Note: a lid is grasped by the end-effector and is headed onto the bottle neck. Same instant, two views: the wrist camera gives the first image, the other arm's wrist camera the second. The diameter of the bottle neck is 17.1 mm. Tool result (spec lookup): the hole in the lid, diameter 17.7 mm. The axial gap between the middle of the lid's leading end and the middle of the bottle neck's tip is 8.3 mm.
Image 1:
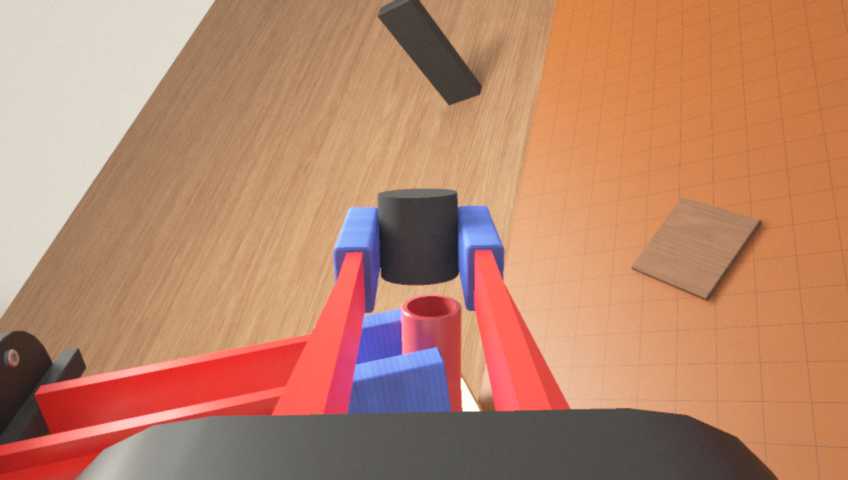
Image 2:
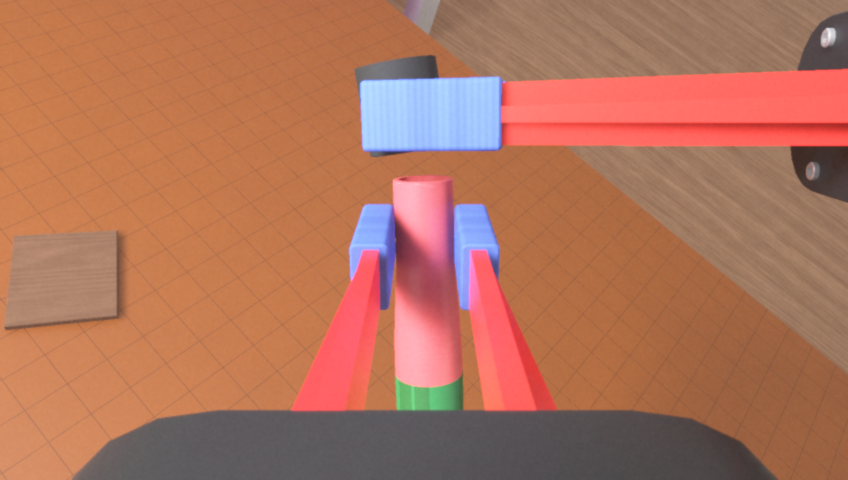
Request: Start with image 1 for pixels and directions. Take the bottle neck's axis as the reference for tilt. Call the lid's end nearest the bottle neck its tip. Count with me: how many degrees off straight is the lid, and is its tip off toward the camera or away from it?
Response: 7.7 degrees, toward the camera.
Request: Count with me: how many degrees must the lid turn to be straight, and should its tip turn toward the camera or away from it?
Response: 7.7 degrees, away from the camera.
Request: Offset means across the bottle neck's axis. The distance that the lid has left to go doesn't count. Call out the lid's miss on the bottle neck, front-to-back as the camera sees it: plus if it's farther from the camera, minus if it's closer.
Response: +3 mm
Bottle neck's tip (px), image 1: (431,306)
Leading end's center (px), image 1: (419,275)
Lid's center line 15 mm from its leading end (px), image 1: (418,223)
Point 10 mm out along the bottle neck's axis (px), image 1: (431,273)
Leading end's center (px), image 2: (409,150)
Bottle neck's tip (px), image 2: (422,178)
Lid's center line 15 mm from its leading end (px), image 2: (400,95)
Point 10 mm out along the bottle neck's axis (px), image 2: (421,142)
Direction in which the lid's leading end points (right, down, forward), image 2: [0.17, 0.97, 0.19]
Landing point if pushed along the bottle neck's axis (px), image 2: (410,180)
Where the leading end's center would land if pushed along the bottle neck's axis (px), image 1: (420,302)
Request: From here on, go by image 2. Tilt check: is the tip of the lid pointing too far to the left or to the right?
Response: right
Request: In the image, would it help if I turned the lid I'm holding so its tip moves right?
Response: No
